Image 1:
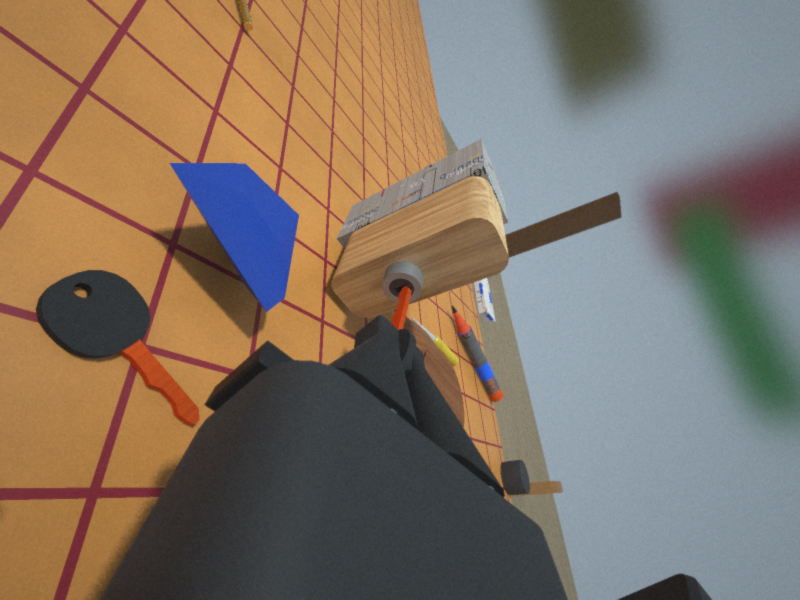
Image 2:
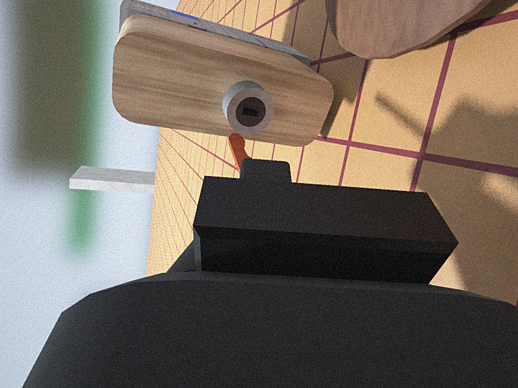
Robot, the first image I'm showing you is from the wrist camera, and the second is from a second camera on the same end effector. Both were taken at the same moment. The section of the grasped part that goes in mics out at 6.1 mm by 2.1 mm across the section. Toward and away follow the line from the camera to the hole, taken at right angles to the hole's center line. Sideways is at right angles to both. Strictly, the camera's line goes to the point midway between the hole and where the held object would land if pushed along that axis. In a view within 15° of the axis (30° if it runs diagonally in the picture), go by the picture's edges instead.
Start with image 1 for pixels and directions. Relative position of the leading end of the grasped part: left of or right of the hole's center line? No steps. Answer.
right

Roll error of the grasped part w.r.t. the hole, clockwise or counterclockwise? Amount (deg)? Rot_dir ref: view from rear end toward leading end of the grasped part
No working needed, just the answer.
counterclockwise, 12°

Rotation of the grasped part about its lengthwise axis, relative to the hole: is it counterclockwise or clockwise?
counterclockwise

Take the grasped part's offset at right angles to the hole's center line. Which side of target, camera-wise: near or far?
Near.

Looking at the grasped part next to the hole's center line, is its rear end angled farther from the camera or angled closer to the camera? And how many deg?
closer, 3°
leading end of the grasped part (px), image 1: (405,288)
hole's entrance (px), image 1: (401,288)
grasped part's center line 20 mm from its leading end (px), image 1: (398,318)
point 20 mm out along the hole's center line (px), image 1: (395,318)
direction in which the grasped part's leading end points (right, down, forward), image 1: [0.17, -0.62, 0.77]
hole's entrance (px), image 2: (250,112)
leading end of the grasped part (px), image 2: (234,135)
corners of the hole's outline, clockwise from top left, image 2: (243,107), (259,110), (257,117), (241,114)
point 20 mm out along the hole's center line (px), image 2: (266,134)
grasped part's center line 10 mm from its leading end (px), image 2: (240,150)
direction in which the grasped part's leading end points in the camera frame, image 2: [-0.26, -0.64, 0.73]
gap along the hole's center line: 10.2 mm
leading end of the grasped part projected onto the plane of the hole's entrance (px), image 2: (229,124)
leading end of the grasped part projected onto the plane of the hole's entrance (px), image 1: (408,273)
